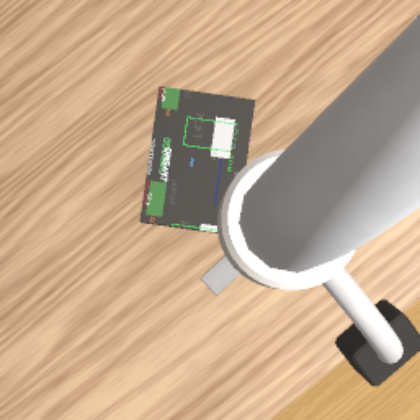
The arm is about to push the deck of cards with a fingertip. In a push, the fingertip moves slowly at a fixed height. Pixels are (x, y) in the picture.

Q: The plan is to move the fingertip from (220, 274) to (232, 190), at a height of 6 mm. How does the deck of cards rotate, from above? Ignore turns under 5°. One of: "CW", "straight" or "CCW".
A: CCW
